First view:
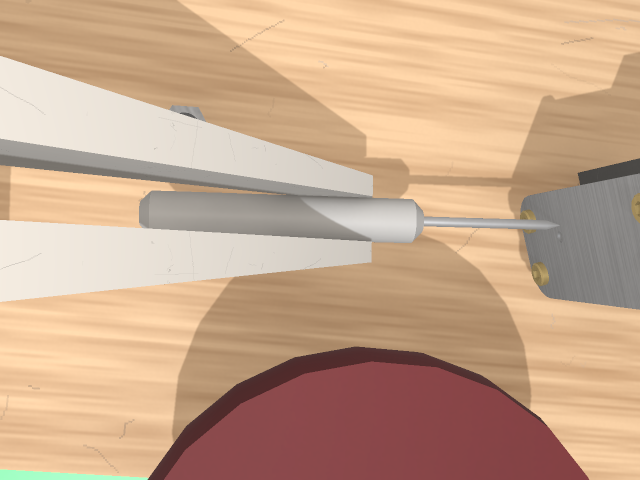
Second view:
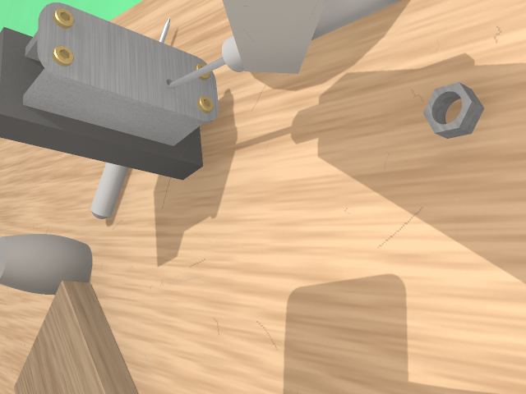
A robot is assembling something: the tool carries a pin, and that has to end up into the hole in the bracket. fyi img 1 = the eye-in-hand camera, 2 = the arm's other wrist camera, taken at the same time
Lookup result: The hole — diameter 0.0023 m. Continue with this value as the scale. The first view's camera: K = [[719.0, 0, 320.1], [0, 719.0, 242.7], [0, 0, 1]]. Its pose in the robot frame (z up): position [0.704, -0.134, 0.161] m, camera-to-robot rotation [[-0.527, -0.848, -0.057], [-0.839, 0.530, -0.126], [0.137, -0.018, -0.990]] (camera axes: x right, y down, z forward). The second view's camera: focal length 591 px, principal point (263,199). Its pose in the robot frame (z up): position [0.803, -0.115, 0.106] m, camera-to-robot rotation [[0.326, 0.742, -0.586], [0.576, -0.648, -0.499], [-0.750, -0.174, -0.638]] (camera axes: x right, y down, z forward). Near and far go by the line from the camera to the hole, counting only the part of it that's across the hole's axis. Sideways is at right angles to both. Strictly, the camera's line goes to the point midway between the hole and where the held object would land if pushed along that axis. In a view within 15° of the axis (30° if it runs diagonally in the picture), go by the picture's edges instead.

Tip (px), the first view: (559,225)
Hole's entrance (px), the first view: (560,236)
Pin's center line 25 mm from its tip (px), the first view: (437,221)
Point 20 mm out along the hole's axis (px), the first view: (466,259)
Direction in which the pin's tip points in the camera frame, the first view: [0.99, 0.02, 0.13]
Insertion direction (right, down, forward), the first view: [0.97, -0.22, 0.14]
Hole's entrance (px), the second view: (169,82)
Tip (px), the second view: (167,88)
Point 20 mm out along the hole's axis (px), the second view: (211,44)
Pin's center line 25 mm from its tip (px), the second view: (222,61)
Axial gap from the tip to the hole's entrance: 0.2 mm
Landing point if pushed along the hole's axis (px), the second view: (167,88)
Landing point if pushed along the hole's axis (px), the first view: (560,225)
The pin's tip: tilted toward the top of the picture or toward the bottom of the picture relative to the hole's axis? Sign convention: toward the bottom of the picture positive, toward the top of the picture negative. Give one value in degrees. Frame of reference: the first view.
+14
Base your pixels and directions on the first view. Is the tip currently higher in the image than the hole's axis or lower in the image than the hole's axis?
Higher
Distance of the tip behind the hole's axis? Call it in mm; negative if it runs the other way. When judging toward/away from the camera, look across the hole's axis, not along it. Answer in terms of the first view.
-1.3
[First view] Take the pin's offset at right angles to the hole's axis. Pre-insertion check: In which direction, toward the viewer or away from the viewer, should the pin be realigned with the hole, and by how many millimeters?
Away from the viewer, 1.3 mm
